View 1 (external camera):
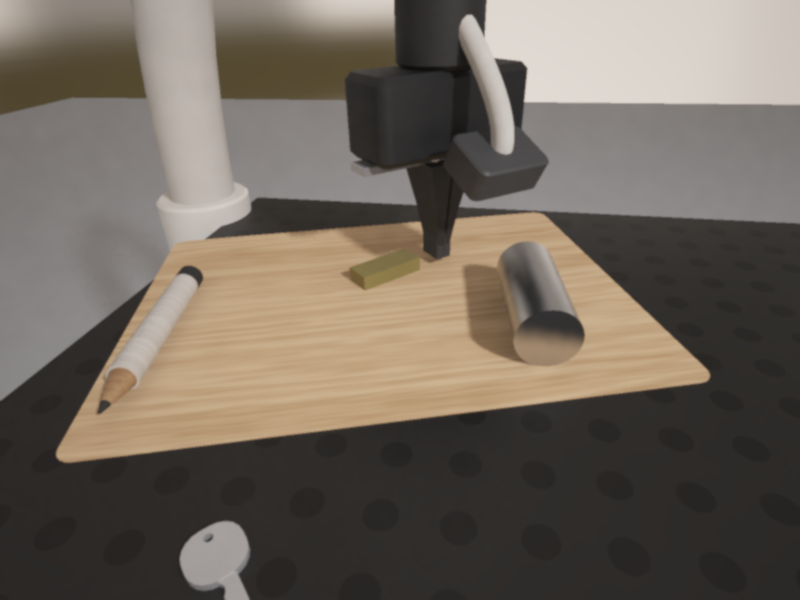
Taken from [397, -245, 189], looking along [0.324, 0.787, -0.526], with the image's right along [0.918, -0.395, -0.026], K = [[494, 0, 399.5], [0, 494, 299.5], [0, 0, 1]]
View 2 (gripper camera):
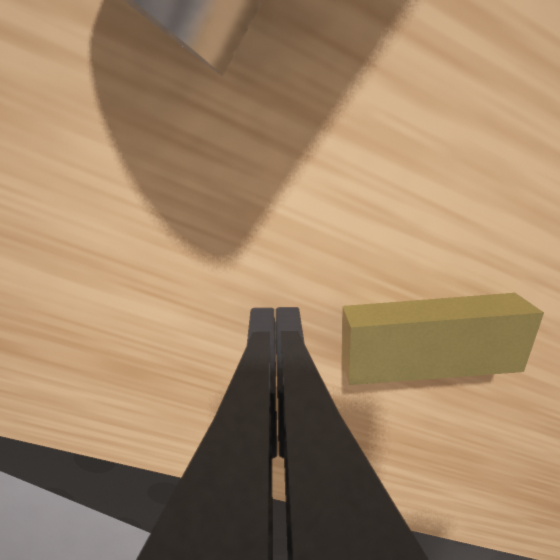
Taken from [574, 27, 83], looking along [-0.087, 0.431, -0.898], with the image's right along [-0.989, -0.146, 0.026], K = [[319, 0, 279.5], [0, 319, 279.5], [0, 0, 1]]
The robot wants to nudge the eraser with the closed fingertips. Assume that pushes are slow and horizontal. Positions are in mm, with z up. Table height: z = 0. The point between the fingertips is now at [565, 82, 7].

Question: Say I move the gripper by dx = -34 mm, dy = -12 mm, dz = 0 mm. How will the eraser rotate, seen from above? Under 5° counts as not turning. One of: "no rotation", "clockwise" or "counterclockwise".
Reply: clockwise
